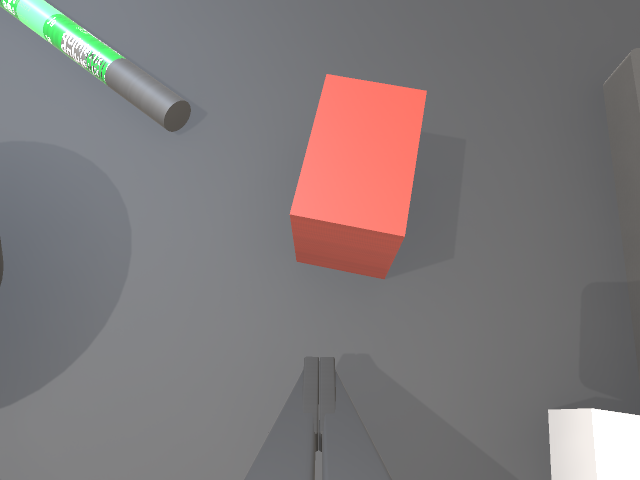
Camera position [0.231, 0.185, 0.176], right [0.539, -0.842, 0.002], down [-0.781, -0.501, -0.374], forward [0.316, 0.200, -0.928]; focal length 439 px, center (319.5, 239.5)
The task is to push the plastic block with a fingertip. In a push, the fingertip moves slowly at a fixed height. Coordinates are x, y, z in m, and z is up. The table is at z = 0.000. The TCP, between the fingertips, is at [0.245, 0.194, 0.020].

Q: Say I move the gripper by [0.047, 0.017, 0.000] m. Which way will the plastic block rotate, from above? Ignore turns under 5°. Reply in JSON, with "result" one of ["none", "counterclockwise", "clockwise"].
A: {"result": "none"}

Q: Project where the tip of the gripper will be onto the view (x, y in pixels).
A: [349, 234]

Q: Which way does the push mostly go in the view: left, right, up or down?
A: up

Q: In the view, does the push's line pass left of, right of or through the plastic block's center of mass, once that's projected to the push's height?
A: Through it

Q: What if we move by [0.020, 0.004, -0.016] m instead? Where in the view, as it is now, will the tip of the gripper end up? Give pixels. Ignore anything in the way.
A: [337, 320]

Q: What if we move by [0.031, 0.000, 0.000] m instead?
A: [365, 291]
